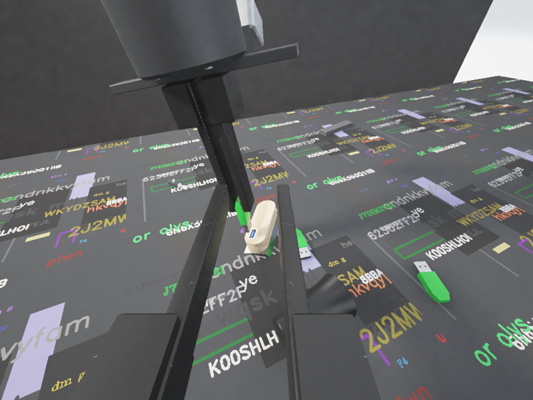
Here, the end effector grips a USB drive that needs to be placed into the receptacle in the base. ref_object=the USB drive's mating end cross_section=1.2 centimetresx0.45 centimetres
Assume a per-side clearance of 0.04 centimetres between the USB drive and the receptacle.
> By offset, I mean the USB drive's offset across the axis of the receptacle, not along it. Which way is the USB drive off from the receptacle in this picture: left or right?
left

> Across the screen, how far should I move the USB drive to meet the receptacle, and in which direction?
2 mm to the right

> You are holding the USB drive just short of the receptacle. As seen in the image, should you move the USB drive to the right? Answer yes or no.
Yes
